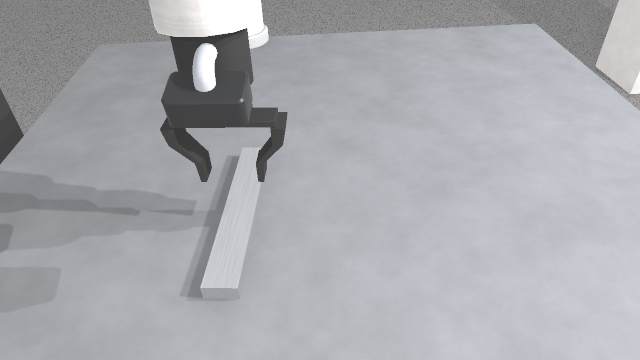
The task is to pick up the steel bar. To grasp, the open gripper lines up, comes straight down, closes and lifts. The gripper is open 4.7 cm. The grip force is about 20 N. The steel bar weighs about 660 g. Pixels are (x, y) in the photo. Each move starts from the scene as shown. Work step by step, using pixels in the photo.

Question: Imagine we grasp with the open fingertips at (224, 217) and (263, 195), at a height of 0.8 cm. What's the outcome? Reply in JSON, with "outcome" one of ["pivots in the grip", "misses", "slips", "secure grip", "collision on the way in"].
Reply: Way in: a finger hits the steel bar at (229, 218).
Answer: {"outcome": "collision on the way in"}

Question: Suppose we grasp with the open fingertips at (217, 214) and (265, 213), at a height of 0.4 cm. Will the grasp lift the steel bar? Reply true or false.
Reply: Way in: clear.
The fingers overlap it by 1.0 cm from their tips.
Width at the pads: 3.1 cm
Once gripped, the pads press on it head-on.
Weight: about 660 g
Center of mass: (241, 210), 0.2 cm horizontally from the middle of where it's gripped
The pads can hold that.
Answer: true

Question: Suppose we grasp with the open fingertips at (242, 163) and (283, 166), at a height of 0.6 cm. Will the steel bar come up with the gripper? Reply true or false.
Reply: Way in: a finger hits the steel bar at (239, 163).
Answer: false
